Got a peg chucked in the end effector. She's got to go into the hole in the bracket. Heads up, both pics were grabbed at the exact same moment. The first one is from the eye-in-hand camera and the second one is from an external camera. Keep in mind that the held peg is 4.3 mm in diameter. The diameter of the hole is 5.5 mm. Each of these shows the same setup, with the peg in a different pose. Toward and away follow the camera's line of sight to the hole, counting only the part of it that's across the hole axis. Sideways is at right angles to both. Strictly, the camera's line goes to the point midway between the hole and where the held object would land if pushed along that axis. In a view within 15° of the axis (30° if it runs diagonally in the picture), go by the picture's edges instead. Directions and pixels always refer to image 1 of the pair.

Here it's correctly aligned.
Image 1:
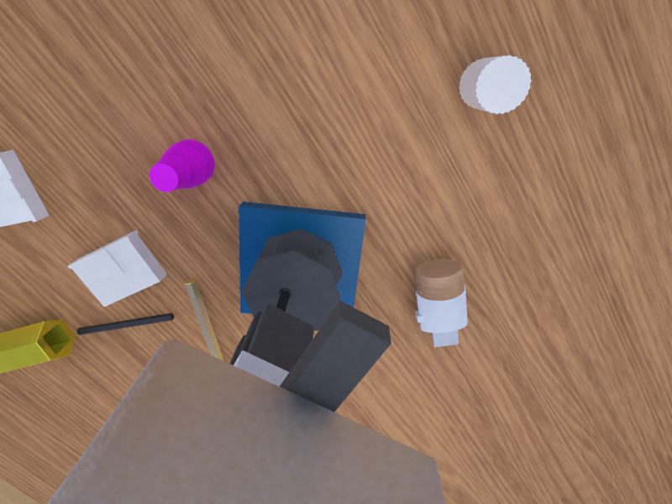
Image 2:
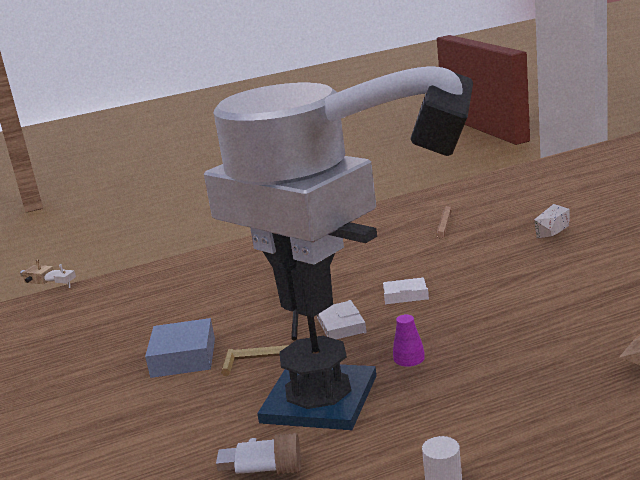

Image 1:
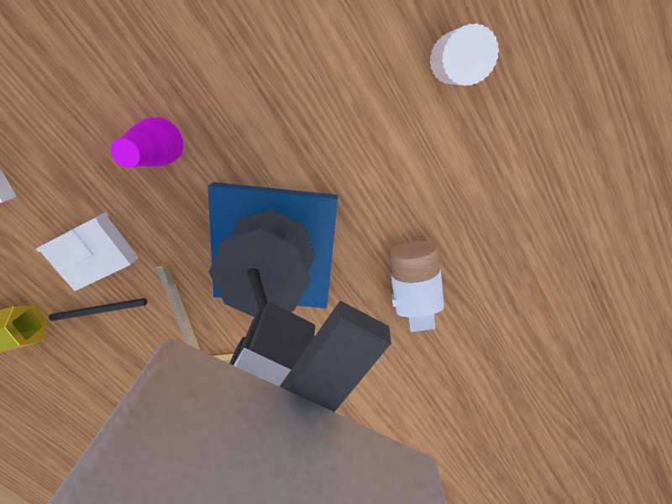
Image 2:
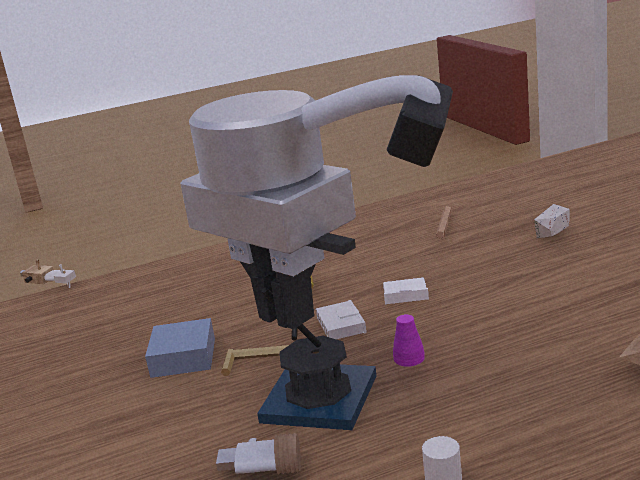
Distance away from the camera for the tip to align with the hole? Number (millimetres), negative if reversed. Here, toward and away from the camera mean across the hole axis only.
+3.7
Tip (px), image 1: (253, 273)

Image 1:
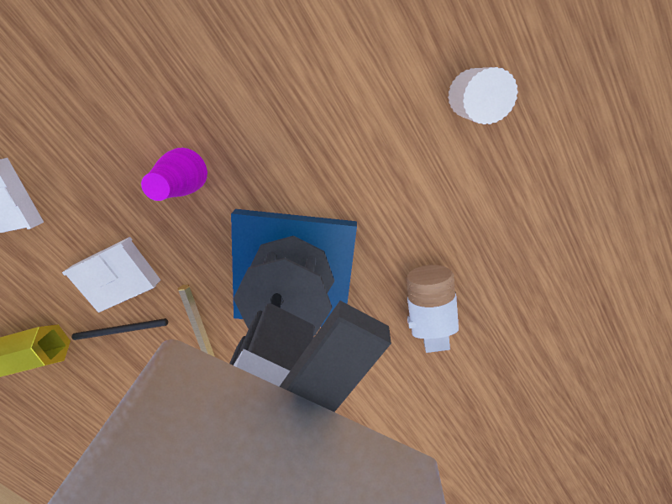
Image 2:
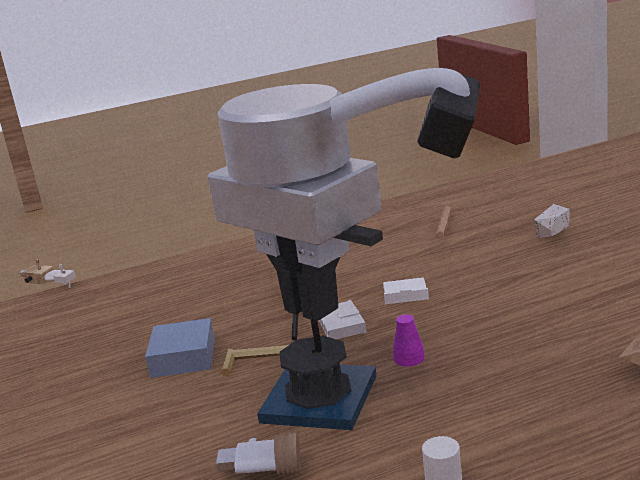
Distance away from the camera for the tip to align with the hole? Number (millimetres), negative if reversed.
+2.2
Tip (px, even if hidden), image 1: (277, 296)

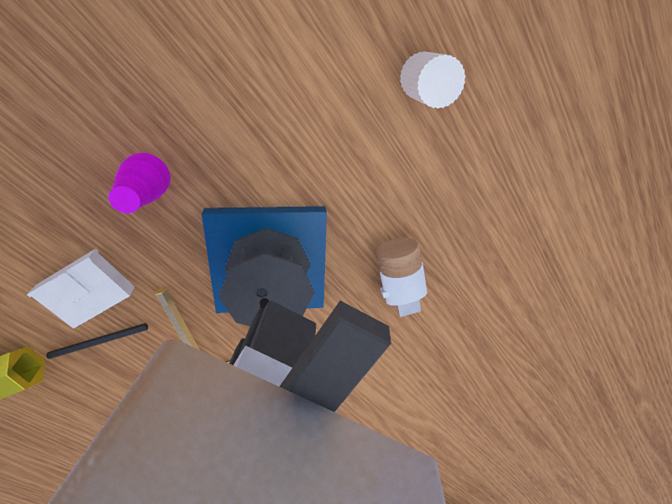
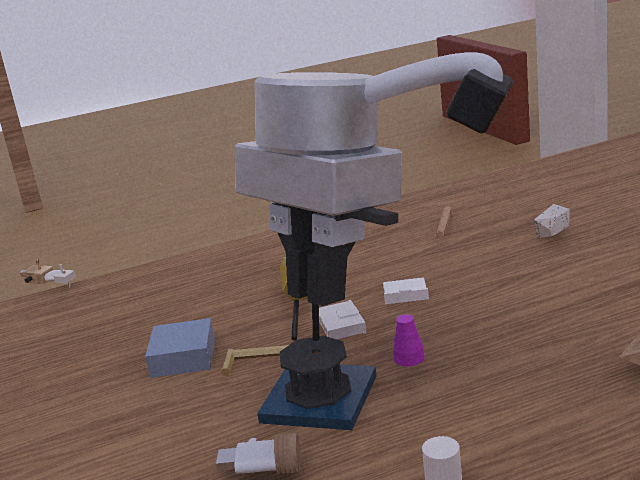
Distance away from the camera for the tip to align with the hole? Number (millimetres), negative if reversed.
+2.3
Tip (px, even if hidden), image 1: (264, 301)
